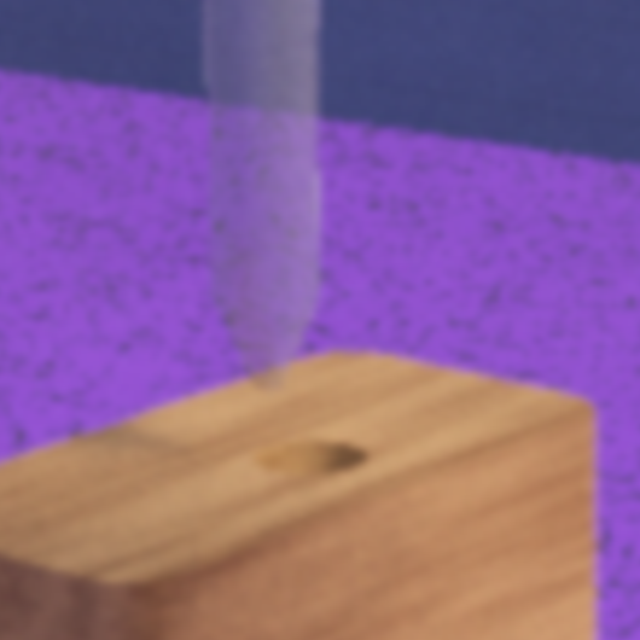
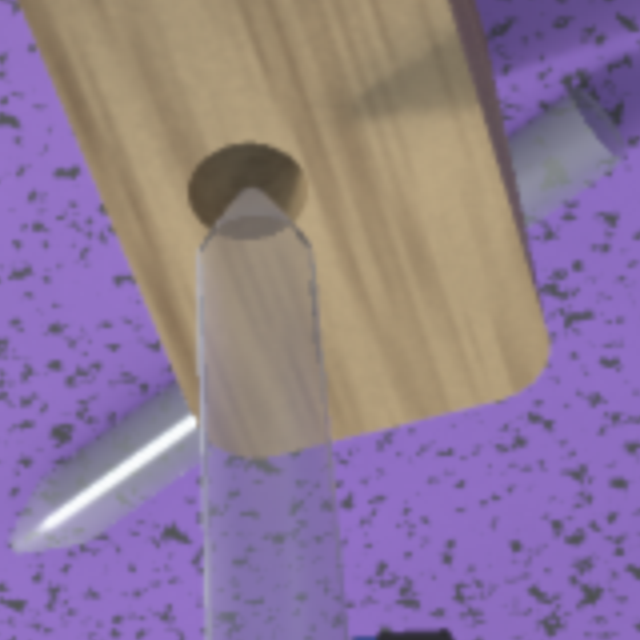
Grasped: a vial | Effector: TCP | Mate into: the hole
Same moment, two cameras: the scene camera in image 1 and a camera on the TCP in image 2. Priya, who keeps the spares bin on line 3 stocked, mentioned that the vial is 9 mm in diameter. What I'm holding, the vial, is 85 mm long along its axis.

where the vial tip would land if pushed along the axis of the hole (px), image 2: (248, 150)
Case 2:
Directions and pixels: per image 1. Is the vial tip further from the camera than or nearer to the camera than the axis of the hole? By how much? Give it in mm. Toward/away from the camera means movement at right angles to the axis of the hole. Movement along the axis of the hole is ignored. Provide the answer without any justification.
nearer, 2.2 mm
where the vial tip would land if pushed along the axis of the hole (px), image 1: (269, 465)
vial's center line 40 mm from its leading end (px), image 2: (272, 558)
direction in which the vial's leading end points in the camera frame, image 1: [0.02, 0.98, 0.21]
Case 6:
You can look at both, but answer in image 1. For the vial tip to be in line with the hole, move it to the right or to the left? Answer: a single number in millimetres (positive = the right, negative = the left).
3.6
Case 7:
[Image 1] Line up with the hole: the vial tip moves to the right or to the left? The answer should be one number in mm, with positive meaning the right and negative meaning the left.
3.6
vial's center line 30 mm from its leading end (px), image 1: (261, 38)
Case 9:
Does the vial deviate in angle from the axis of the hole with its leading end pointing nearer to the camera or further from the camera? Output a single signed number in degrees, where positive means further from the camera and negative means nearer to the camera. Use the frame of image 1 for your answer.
0
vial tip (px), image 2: (251, 199)
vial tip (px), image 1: (267, 387)
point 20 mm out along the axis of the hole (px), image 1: (308, 228)
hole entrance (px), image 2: (248, 192)
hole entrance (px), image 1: (311, 457)
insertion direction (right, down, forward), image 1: [0.02, 0.98, 0.21]
